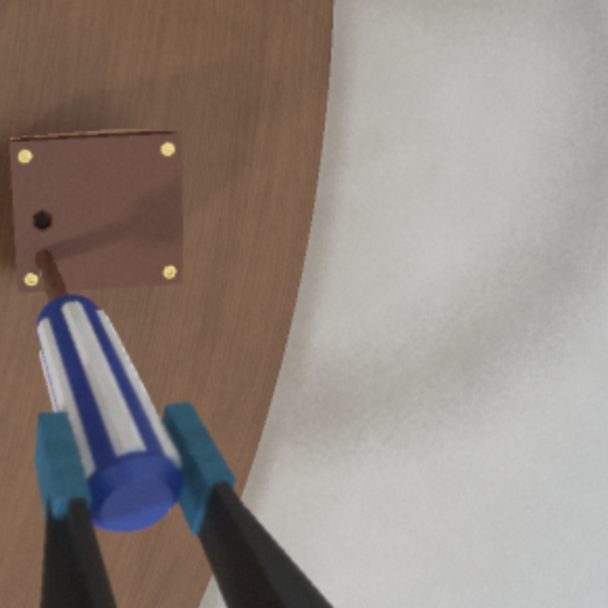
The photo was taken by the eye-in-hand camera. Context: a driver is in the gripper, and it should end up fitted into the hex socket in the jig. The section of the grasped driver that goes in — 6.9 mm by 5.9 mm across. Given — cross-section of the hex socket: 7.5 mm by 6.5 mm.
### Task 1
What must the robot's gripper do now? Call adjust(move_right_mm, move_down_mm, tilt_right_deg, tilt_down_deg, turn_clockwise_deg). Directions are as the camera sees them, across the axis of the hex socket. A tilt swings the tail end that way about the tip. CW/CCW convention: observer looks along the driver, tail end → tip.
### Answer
adjust(-0.6, -13.9, -8, -7, -4)
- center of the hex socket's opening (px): (42,220)
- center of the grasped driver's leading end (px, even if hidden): (43,257)
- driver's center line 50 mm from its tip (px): (65,315)
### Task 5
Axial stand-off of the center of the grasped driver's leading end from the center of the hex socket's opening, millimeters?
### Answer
Can't tell exactly when looking along the axis: roughly 0 to 11 mm. A side view would settle it.
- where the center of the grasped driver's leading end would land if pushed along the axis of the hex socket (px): (43,256)
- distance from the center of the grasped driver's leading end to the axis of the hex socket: 13.9 mm
